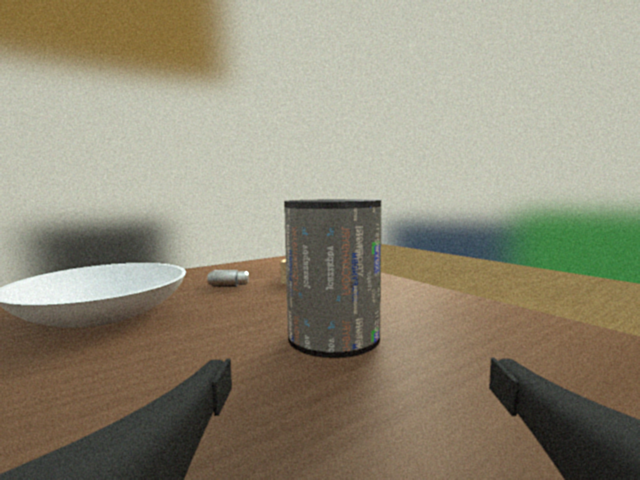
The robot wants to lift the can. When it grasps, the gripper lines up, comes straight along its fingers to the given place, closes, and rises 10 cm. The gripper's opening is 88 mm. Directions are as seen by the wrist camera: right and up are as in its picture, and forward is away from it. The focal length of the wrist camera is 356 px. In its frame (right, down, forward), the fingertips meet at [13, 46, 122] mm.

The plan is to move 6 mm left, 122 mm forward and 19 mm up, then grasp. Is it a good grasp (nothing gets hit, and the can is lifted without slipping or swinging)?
No.
